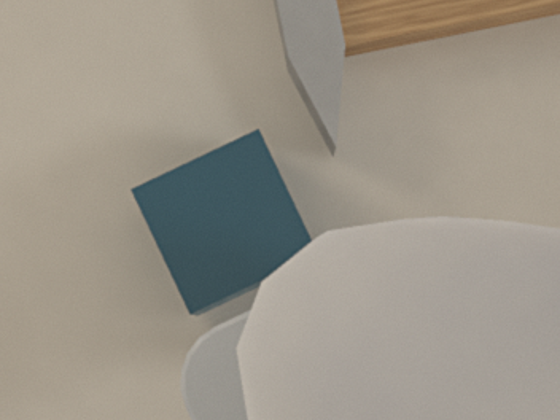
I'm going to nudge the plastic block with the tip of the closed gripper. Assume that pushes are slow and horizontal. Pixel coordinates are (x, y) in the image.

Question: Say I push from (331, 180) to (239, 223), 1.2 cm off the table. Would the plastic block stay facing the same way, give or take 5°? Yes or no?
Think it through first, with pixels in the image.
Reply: In the image, it goes mostly left.
The center of mass is at (227, 226).
The push's line passes through the center of mass.
Pushing left, through the center of mass, slides it with almost no turn.
Answer: Yes
